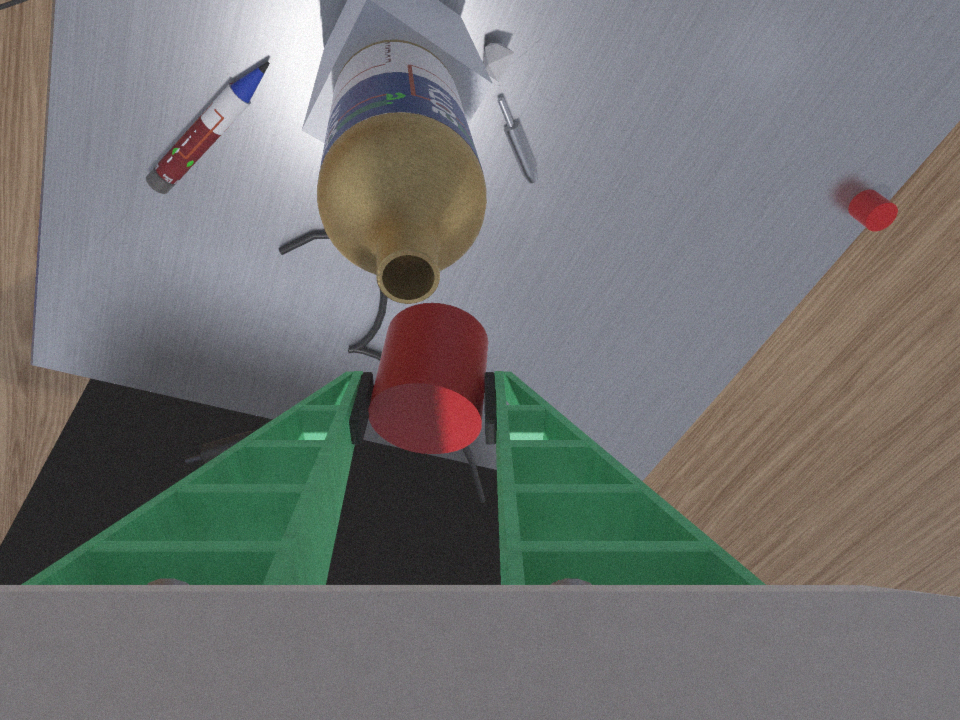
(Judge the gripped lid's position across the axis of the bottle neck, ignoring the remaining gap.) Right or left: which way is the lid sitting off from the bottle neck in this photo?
right
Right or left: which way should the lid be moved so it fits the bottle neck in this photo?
left
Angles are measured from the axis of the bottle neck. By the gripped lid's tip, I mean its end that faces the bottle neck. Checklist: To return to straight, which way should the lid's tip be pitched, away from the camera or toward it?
The tip should be pitched 8° away from the camera.
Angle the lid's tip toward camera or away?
away
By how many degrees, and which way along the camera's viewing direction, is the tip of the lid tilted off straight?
8° toward the camera
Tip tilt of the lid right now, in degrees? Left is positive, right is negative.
-11°
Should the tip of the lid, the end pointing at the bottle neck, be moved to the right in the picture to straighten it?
No
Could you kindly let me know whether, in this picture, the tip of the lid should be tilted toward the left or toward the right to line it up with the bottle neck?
The tip should be tilted toward the left.
